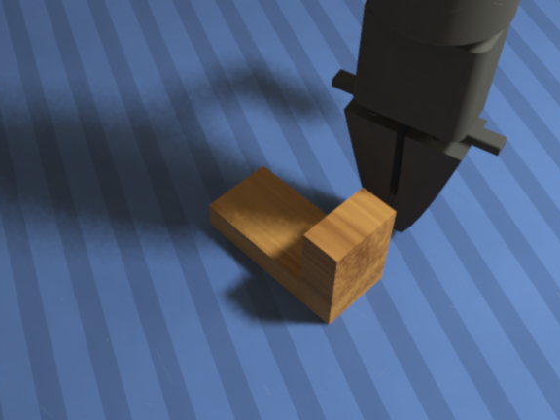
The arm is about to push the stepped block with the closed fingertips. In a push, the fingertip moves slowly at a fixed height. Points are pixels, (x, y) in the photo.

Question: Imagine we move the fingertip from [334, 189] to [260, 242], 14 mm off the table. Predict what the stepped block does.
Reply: It slides, and turns counterclockwise by about 50° (seen from above).
